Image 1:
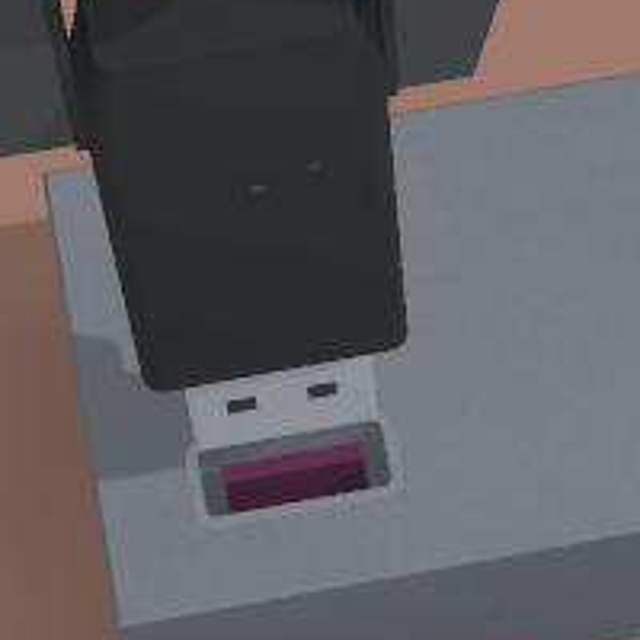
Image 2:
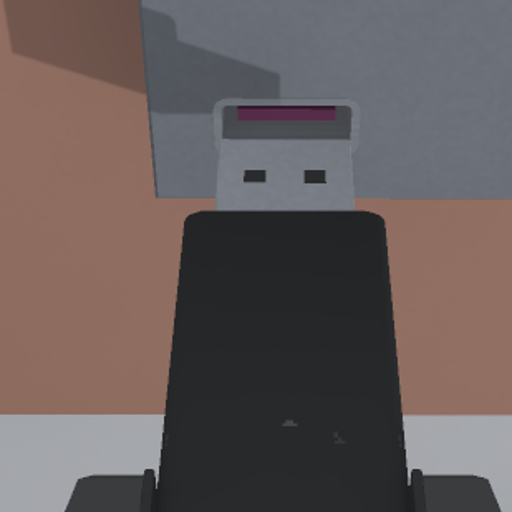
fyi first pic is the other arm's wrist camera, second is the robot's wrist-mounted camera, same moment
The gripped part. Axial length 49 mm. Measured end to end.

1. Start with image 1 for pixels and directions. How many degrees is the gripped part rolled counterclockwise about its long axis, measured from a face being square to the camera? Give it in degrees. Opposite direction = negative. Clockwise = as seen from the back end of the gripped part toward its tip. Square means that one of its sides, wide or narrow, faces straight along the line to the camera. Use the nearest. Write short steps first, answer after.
Across its tip, its midline runs from (192, 423) to (371, 390)
Square to the camera, that would run from (191, 420) to (372, 392)
So it's rolled about 2° counterclockwise
Answer: 2

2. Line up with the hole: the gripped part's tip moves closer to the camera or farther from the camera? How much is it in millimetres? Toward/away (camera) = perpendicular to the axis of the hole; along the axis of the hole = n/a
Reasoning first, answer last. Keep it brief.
Image 1: tip at (282, 406), hole at (294, 468)
Image 2: tip at (285, 157), hole at (286, 127)
Let g be the gap along the axis, d the offset away from image 1's camera, and s the offset to the right in image 1
s ≈ -0.2 mm
In image 1 it looks 4.1 mm out along the axis: 0.45 g + 0.89 d = 4.1
In image 2 it looks 2.8 mm out along the axis: 0.57 g - 0.82 d + 0.04 s = 2.8
Solving: g = 6.7 mm, d = 1.2 mm
Answer: closer, 1.2 mm

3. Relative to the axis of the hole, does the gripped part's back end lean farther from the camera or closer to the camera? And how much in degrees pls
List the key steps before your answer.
Tip at (282, 406)
30 mm back along its center line: (245, 177)
If it were straight, that would be at (246, 168)
The difference has a component of 8.6 px closer to the camera
At about 14.64 px/mm, that's 8.6 / 14.64 = 0.6 mm
Its back end leans asin(0.6 / 30) = 1° that way, so its tip points farther from the camera
Answer: closer, 1 deg
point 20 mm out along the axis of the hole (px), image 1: (273, 324)
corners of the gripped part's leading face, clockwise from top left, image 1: (186, 393), (365, 360), (378, 420), (197, 453)
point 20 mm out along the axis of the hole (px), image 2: (287, 262)
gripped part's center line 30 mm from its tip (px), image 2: (283, 403)
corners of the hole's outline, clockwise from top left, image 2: (221, 105), (352, 105), (350, 148), (222, 148)
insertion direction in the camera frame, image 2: [0.00, -0.67, 0.74]
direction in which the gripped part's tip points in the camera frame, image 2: [0.00, -0.69, 0.73]
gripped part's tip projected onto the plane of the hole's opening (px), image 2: (284, 116)
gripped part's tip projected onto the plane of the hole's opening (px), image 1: (289, 452)
